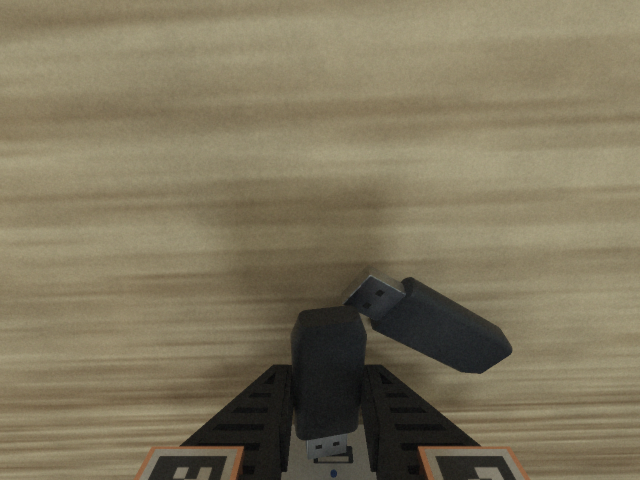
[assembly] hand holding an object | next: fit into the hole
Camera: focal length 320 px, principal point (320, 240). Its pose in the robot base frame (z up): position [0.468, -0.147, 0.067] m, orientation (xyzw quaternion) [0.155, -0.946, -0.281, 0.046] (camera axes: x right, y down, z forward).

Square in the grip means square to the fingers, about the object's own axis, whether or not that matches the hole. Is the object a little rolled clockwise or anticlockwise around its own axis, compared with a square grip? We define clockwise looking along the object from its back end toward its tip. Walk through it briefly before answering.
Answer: Across its tip, its midline runs from (306, 452) to (344, 445)
Square in the fingers, that would run from (306, 448) to (345, 449)
So it's rolled about 10° anticlockwise
=> anticlockwise

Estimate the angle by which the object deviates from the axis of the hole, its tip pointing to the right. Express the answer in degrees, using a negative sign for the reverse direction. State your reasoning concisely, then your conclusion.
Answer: Tip at (325, 449)
50 mm back along its center line: (329, 324)
If it were straight, that would be at (328, 341)
The difference has a component of 0.1 px to the right
At about 4.34 px/mm, that's 0.1 / 4.34 = 0.0 mm
Its back end leans asin(0.0 / 50) = 0° that way
=> 0

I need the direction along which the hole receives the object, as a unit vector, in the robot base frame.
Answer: [-0.32, 0.95, 0.00]

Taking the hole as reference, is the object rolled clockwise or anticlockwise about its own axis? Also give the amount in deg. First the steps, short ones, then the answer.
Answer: Across its tip, its midline runs from (306, 452) to (344, 445)
Matched to the hole, that would run from (306, 448) to (345, 449)
So it's rolled about 10° anticlockwise
=> 10 degrees anticlockwise

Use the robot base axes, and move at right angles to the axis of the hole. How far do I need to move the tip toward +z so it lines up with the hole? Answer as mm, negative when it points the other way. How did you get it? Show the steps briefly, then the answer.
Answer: Move to the right ≈ 2.3 mm, along [-0.95, -0.32, 0.06]
Move further from the camera ≈ 0.0 mm, along [-0.06, -0.02, -1.00]
z: 2.3 × 0.06 + 0.0 × -1.0 = 0.1 mm
=> 0.1

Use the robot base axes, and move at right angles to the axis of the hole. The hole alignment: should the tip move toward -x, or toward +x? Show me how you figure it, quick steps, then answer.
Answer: Move to the right ≈ 2.3 mm, along [-0.95, -0.32, 0.06]
Move further from the camera ≈ 0.0 mm, along [-0.06, -0.02, -1.00]
x: 2.3 × -0.95 + 0.0 × -0.06 = -2.2 mm
=> -x

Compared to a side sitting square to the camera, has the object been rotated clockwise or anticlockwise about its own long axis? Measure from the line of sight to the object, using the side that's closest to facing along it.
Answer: anticlockwise

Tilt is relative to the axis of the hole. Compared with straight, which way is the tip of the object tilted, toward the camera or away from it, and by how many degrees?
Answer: Toward the camera, 6°

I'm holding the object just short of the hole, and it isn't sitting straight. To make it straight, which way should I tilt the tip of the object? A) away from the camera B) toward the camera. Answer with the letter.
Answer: A
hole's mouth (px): (333, 454)
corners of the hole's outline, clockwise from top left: (313, 446), (352, 446), (353, 463), (313, 463)
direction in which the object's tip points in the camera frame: [-0.01, 0.89, 0.46]
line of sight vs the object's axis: 30 degrees
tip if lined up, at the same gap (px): (333, 449)
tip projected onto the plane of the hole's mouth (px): (325, 453)
